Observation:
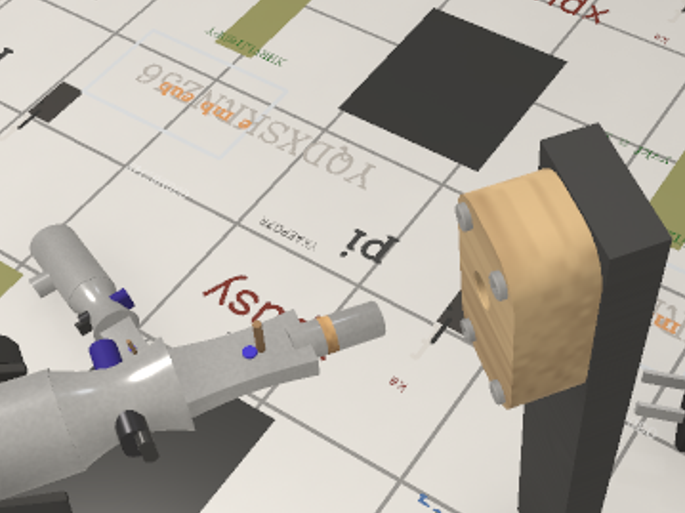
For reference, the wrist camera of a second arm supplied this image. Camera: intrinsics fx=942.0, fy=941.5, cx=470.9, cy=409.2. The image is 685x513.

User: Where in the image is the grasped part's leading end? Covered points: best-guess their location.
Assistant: (378, 318)
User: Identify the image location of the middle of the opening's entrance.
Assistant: (481, 290)
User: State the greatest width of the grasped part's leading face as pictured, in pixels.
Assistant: 37 px
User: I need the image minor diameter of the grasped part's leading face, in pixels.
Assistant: 9 px
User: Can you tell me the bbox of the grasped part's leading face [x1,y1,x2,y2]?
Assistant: [371, 300, 386, 335]
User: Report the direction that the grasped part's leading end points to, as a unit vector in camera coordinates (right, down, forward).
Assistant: [0.89, -0.33, 0.31]
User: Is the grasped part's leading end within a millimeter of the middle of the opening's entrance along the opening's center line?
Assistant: no
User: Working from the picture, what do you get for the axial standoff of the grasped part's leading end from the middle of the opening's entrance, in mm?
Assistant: 20.1 mm
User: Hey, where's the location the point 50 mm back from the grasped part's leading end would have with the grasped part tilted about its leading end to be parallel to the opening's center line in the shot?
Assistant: (111, 405)
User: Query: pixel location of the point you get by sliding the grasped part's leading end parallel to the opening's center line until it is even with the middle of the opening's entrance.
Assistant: (479, 285)
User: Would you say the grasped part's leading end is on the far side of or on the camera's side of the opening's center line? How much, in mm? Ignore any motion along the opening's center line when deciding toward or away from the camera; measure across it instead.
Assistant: far side, 0.8 mm
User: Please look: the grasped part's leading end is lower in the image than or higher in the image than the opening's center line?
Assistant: higher
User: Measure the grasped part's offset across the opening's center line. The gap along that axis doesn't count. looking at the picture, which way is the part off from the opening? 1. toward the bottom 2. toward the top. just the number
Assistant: 2
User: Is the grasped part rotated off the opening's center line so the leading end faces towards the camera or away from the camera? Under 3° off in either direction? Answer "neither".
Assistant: away
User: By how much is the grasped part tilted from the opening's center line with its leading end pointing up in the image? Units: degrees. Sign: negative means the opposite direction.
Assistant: 0.0
